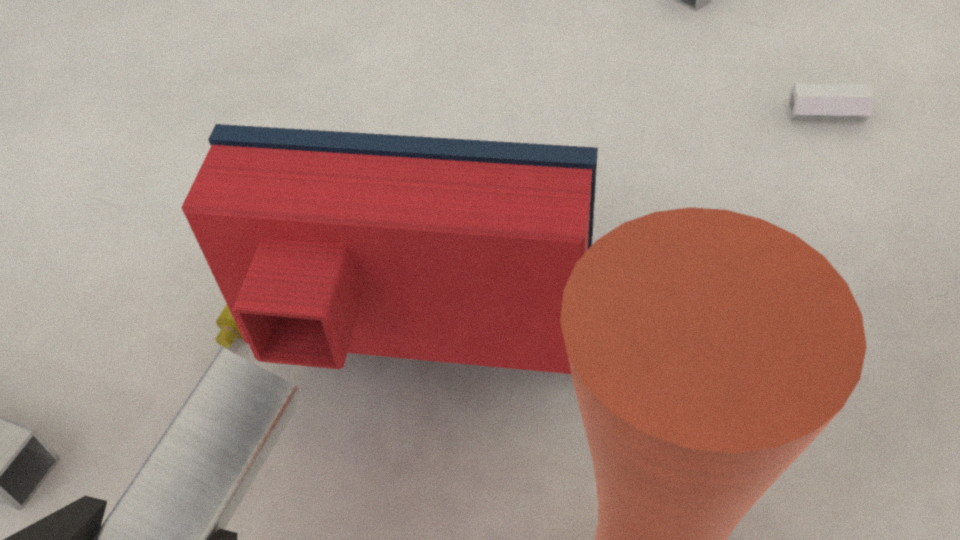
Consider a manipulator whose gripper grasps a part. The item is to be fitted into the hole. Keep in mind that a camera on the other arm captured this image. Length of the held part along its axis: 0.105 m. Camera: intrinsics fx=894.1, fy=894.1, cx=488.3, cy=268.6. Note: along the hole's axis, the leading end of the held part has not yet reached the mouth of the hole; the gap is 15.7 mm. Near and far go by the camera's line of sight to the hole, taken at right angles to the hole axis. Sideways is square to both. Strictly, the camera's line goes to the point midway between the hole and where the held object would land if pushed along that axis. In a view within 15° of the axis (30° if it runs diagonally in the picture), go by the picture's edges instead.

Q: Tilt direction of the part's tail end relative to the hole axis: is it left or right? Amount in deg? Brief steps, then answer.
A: Tip at [259, 380]
30 mm back along its center line: [187, 494]
If it were straight, that would be at [217, 499]
The difference has a component of 30.8 px left
At about 4.71 px/mm, that's 30.8 / 4.71 = 6.5 mm
Its tail end leans asin(6.5 / 30) = 13° that way, so its tip points right
=> 13 degrees left

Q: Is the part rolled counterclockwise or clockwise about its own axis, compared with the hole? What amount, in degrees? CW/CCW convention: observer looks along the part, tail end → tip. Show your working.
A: Across its tip, its midline runs from [222, 360] to [297, 400]
Matched to the hole, that would run from [224, 366] to [295, 394]
So it's rolled about 19° clockwise
=> 19 degrees clockwise

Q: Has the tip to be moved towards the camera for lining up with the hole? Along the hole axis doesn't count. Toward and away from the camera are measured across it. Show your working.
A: Tip at [259, 380], hole at [289, 340]
Gap along the axis ≈ 15.7 mm
Pushed straight in, it lands at [278, 326]
Its miss has a component of 10.2 px towards the camera
Scale that way ≈ 2.07 px/mm
Offset = 10.2 / 2.07 = 4.9 mm
=> no

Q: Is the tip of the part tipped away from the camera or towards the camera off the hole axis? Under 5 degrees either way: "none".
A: towards
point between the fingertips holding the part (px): [156, 536]
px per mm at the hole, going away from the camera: 2.0
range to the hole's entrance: 23.2 cm
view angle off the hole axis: 60 degrees
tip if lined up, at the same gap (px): [271, 394]
